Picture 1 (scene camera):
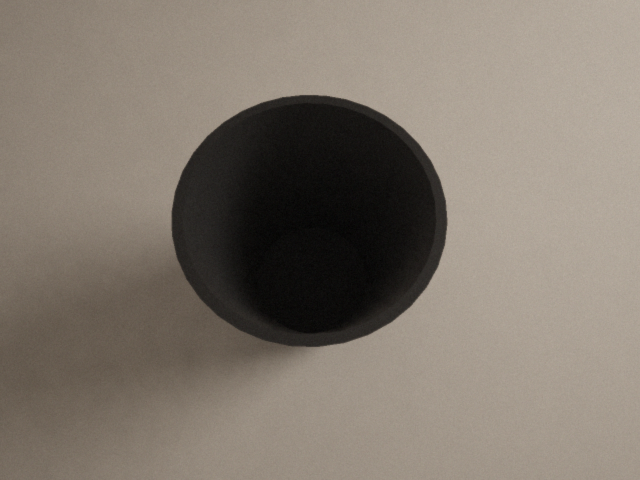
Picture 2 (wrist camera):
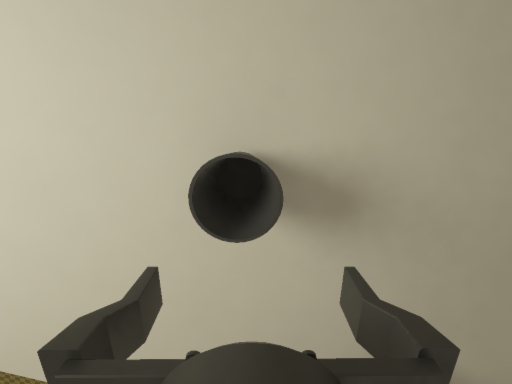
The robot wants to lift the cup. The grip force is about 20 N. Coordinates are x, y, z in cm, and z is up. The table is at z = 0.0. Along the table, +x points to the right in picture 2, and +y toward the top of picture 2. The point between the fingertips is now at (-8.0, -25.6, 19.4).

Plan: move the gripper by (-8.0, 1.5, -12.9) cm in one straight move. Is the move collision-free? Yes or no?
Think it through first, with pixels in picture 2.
Path of the gripper's tip: (251, 286) to (168, 186)
Height above the table: 19.4 cm to 6.6 cm
Nothing is in the way.
Answer: Yes
